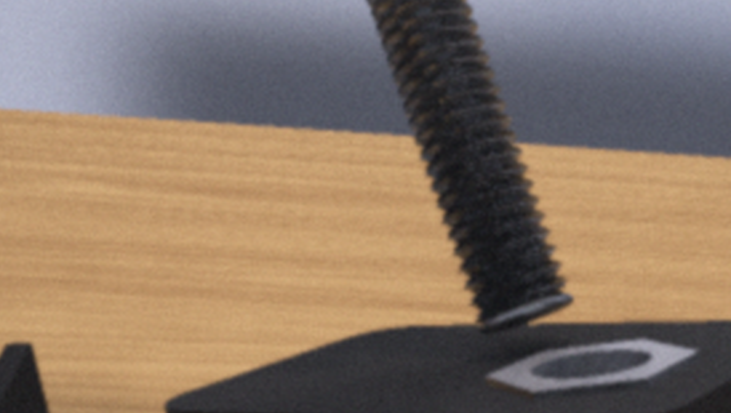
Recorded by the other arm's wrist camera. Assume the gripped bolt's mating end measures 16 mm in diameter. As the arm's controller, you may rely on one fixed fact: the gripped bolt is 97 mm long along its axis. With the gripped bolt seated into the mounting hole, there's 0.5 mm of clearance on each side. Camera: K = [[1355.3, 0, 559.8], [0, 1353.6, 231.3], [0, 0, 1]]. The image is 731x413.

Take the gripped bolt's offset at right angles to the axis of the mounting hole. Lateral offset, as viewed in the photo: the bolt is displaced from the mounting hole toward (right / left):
Left
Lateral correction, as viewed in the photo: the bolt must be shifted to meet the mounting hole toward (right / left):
Right
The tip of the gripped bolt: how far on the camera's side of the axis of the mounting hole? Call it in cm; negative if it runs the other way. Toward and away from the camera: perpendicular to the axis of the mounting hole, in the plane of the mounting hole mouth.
-2.08
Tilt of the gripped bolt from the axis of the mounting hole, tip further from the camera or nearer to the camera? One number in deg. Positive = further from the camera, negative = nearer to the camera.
-15
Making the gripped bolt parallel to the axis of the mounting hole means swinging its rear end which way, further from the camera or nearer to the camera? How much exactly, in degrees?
15° nearer
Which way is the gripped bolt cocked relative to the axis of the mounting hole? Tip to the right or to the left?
Right
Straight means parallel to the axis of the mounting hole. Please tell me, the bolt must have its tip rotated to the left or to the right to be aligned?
To the left.
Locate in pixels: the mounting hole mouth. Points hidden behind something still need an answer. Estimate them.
[591, 363]
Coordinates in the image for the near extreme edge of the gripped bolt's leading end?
[524, 315]
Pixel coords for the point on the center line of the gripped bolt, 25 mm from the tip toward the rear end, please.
[475, 167]
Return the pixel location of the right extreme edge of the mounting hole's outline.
[652, 355]
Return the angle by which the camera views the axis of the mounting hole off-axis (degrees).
78
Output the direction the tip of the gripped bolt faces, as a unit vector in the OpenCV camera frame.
[0.33, 0.93, -0.15]
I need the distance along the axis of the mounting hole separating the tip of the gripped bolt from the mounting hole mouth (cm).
0.39
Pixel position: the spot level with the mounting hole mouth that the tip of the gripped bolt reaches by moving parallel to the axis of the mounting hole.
[531, 343]
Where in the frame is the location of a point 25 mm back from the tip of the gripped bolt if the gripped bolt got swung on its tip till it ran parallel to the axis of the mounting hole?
[506, 156]
